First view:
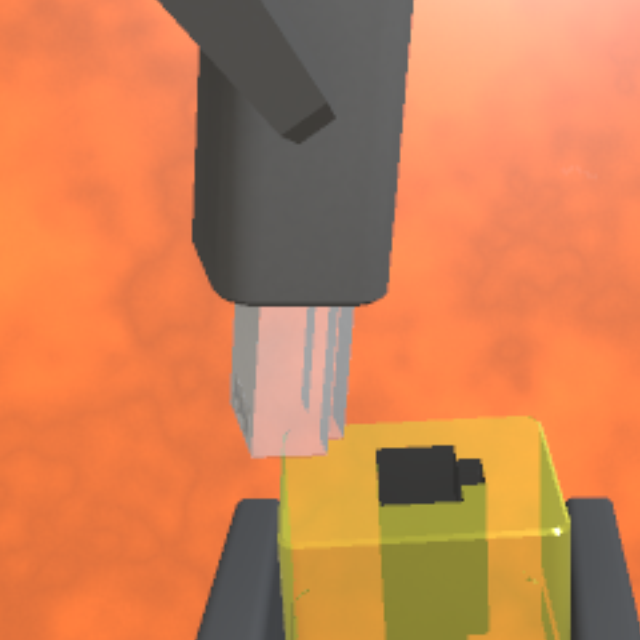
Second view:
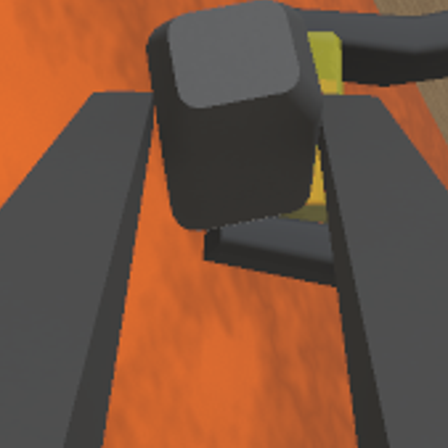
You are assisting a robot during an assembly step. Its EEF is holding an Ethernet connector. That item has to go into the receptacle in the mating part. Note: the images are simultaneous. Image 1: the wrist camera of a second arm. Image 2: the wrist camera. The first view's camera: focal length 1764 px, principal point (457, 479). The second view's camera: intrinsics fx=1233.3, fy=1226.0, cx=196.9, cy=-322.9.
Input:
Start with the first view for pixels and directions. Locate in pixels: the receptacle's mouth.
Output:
(418, 474)
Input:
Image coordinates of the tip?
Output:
(277, 429)
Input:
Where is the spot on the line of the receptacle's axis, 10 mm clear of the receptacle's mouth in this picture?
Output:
(414, 369)
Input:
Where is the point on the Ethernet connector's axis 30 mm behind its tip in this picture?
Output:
(297, 96)
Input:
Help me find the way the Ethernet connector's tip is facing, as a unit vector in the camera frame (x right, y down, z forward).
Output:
[-0.10, 0.89, 0.44]
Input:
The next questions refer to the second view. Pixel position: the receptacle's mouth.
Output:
(257, 114)
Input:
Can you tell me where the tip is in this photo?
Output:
(235, 199)
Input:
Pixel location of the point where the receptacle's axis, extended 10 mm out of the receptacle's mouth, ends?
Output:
(256, 97)
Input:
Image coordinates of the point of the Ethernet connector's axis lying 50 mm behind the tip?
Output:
(233, 58)
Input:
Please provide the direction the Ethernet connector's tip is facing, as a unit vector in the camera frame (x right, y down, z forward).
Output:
[0.03, 0.63, 0.77]
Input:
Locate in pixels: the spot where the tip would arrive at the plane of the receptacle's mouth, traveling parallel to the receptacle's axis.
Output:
(236, 204)
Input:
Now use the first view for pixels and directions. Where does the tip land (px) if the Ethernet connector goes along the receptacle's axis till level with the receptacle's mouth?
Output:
(279, 467)
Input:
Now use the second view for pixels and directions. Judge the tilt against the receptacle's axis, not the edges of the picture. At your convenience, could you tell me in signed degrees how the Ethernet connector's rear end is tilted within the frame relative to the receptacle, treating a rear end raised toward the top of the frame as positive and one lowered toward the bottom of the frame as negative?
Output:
+7°
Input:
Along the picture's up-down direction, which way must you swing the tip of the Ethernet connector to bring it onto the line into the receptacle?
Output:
Upward
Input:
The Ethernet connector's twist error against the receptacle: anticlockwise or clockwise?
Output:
The twist error is anticlockwise.
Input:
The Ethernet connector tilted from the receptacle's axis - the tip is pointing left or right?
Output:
Left
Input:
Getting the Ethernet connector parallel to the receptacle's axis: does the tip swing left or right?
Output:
Right
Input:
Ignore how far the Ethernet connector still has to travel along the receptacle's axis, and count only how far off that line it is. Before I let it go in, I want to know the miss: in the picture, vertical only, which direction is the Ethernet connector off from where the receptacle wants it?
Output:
Down
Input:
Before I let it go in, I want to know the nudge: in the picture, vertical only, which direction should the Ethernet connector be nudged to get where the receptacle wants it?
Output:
Up
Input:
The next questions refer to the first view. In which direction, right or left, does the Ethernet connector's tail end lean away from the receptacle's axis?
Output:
Right
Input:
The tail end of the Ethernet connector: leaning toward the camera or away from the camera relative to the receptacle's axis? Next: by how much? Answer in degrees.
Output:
Toward, 2°
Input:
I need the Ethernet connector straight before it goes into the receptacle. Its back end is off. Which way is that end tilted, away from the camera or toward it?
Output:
Toward the camera.
